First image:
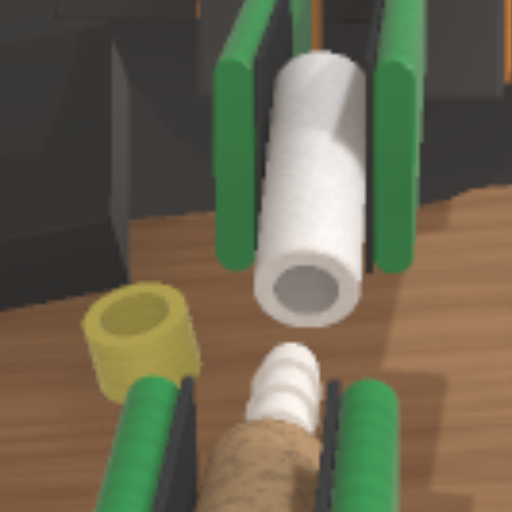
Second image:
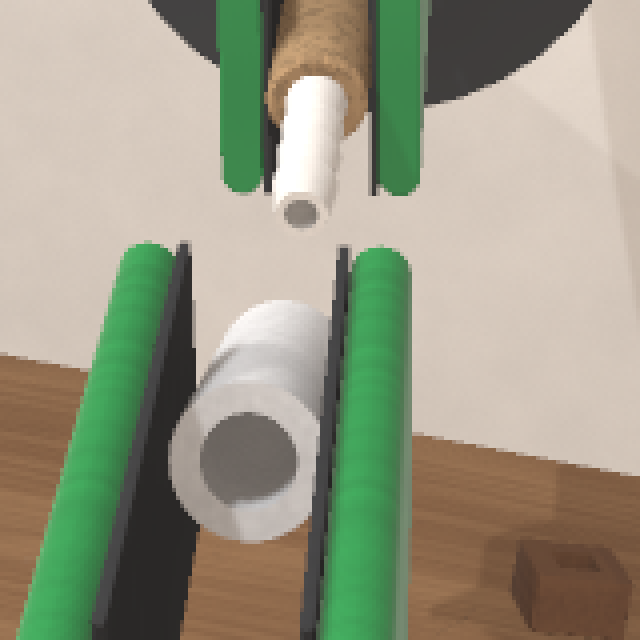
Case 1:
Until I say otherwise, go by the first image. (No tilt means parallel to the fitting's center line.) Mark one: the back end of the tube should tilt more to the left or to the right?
right
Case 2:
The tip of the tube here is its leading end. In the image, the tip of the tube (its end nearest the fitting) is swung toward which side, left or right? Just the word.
right
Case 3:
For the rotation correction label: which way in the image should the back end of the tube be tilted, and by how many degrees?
Right, 4°
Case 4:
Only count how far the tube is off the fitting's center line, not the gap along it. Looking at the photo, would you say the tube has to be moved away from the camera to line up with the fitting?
No
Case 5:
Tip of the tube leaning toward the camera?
No
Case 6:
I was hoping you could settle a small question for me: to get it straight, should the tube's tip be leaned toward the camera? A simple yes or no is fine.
Yes
